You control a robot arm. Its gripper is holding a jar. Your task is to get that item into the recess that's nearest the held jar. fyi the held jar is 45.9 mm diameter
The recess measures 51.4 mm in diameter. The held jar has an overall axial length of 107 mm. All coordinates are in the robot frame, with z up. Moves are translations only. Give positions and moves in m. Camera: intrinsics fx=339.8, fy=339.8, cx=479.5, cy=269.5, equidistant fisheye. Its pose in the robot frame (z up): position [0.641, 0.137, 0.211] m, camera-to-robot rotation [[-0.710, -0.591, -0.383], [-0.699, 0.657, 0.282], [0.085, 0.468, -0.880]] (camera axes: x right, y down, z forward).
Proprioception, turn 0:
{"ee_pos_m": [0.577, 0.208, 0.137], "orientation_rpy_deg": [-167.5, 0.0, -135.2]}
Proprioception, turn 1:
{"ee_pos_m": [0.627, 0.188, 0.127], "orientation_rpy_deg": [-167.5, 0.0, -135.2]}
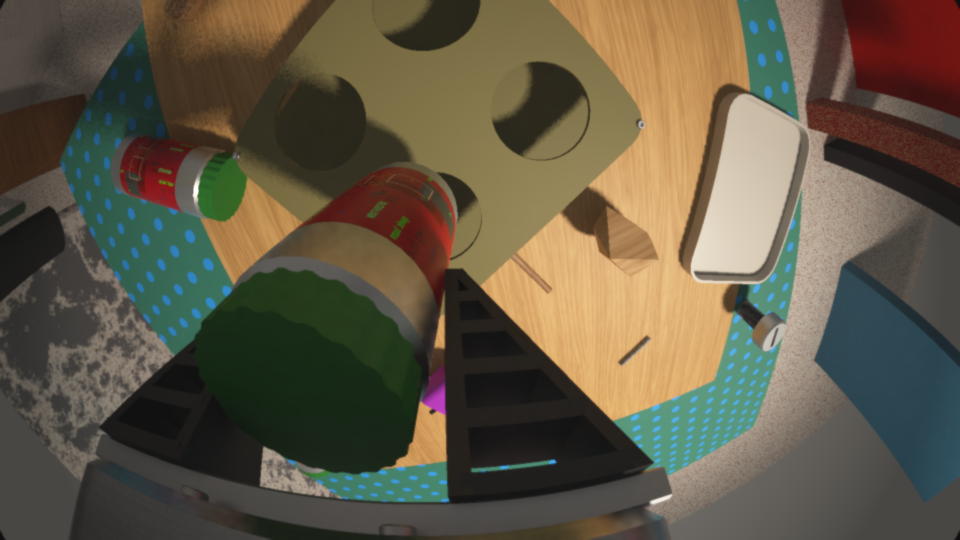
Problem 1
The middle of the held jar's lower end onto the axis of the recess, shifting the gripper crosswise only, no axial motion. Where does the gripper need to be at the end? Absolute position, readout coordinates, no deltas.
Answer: [0.610, 0.190, 0.127]
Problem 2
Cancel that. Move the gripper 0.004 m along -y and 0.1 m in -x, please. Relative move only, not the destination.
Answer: [-0.100, -0.004, 0.000]
